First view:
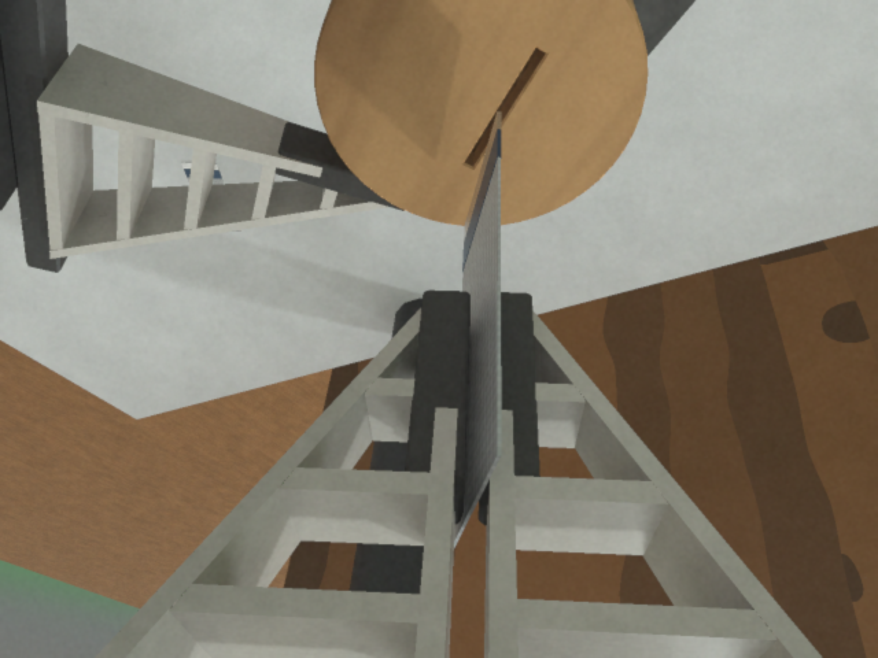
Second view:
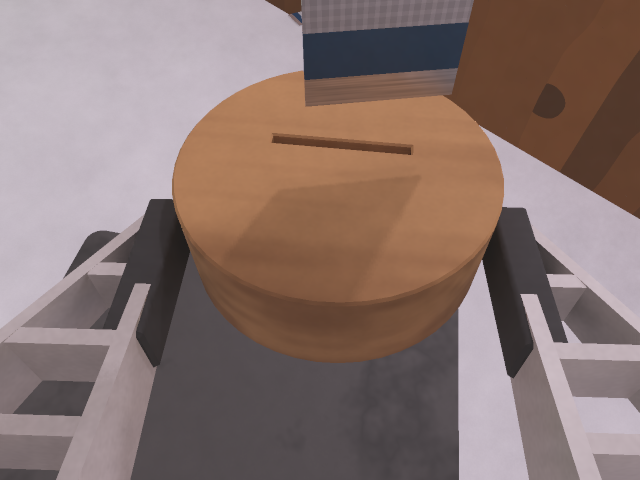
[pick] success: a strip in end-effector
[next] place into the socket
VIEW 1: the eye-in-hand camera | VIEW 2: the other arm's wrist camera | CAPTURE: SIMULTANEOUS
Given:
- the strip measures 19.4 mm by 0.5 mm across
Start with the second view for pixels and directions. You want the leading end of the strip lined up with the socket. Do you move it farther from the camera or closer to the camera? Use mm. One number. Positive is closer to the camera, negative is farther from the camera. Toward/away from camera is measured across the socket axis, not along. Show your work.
The second view: tip at [379, 99], socket at [340, 143]
The first view: tip at [481, 172], socket at [502, 112]
Let g be the gap along the axis, d the offset away from the second view's camera, and s the offset to the right in the second view
s ≈ 4.9 mm
In the second view it looks 5.8 mm out along the axis: 0.75 g + 0.67 d - 0.03 s = 5.8
In the first view it looks -3.0 mm across the axis (right is positive): 0.88 d - 0.47 s = -3.0
Solving: g = 8.6 mm, d = -0.8 mm
Answer: -0.8
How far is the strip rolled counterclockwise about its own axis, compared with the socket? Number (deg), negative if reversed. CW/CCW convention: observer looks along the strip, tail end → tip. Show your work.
Across its tip, its midline runs from [307, 105] to [448, 93]
Matched to the socket, that would run from [307, 93] to [451, 105]
So it's rolled about 15° counterclockwise
Answer: 15
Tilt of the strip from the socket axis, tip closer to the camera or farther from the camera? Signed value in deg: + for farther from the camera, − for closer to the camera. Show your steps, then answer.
If it were straight, the strip would be seen about 53° from end-on
It's seen about 53° from end-on
Its tail end leans 53 - 53 = 0°
Answer: 0
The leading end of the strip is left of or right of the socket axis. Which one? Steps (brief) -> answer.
Tip at [379, 99], socket at [340, 143]
Gap along the axis ≈ 8.7 mm
Pushed straight in, it lands at [374, 149]
Its miss has a component of 33.6 px right
Scale that way ≈ 6.88 px/mm
Offset = 33.6 / 6.88 = 4.9 mm
Answer: Right
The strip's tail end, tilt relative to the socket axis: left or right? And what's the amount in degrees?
0°
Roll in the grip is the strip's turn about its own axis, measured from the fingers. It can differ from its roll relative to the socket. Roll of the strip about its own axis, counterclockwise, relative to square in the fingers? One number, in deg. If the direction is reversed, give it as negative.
-12
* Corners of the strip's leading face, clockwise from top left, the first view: [496, 113], [500, 114], [468, 224], [465, 223]
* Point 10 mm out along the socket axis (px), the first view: [503, 153]
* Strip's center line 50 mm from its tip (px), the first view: [472, 506]
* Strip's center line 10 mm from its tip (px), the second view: [386, 27]
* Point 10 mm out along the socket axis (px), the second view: [342, 85]
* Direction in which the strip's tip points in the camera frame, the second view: [0.00, 0.61, 0.79]
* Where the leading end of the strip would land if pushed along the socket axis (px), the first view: [482, 137]
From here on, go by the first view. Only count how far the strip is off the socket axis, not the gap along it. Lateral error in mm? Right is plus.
-2.9 mm
